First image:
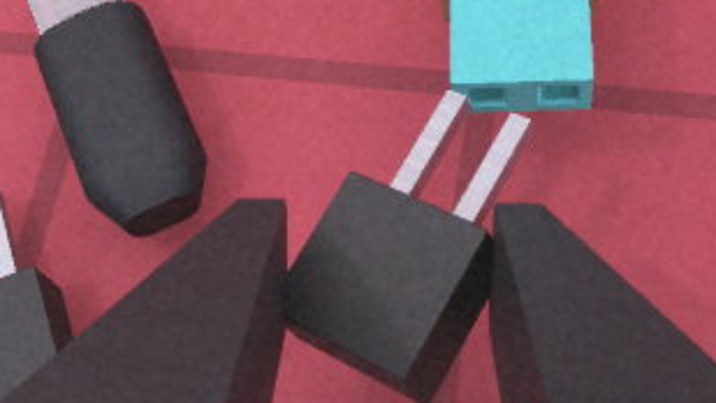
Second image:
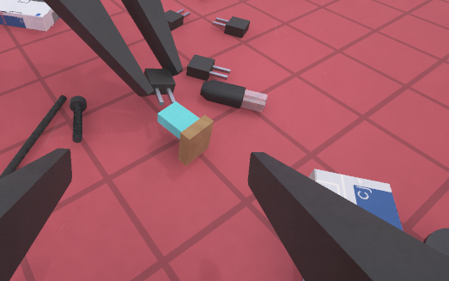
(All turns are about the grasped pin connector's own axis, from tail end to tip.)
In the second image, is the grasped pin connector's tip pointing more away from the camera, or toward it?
toward

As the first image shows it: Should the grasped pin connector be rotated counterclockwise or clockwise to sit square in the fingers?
clockwise

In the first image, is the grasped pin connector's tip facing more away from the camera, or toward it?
away
